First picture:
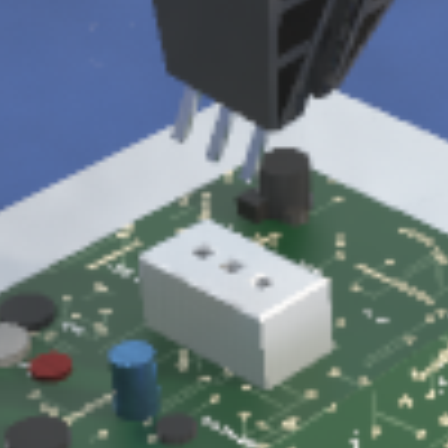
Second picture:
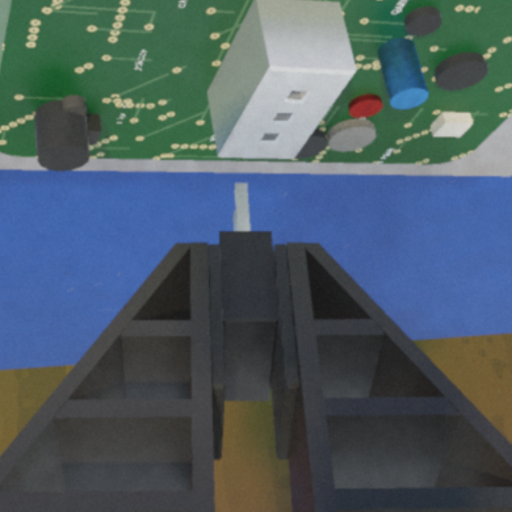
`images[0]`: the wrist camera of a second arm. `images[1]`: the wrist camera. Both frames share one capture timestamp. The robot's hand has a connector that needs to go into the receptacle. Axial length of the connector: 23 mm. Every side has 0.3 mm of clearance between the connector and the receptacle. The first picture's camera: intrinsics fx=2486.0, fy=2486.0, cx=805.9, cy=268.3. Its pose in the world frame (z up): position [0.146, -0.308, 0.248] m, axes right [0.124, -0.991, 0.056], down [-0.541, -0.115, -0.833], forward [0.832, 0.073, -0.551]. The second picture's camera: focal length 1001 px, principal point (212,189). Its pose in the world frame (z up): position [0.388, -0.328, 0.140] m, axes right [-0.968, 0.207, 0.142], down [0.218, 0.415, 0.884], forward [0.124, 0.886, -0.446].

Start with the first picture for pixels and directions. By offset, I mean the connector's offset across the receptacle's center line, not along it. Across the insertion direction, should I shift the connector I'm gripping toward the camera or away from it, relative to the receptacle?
I should shift it toward the camera.

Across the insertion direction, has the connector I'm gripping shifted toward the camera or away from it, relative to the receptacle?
It has shifted away from the camera.

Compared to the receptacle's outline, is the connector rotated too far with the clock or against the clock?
against

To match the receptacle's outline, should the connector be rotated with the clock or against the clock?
with

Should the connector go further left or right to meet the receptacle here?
right

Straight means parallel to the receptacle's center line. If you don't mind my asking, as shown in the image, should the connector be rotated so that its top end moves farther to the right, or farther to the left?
Its top end should move 18.3° farther to the left.

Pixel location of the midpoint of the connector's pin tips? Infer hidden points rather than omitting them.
(213,158)

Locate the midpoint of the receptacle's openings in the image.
(232,265)

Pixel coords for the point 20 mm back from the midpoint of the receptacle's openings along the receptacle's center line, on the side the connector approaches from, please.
(220,125)

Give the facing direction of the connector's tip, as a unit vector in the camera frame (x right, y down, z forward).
[-0.37, 0.78, 0.50]

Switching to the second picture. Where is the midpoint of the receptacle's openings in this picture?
(283,118)

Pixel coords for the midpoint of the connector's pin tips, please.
(239,214)

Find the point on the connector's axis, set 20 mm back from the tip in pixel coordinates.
(246,341)

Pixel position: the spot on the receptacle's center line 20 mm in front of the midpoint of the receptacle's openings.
(312,260)

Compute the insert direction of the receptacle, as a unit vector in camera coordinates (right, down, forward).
[-0.14, -0.88, 0.45]

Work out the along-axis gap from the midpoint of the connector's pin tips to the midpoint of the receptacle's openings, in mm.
10 mm

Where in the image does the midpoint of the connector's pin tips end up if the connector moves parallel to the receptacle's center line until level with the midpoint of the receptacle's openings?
(227,148)

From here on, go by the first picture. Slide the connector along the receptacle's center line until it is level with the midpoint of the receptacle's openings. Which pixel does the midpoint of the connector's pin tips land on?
(219,226)
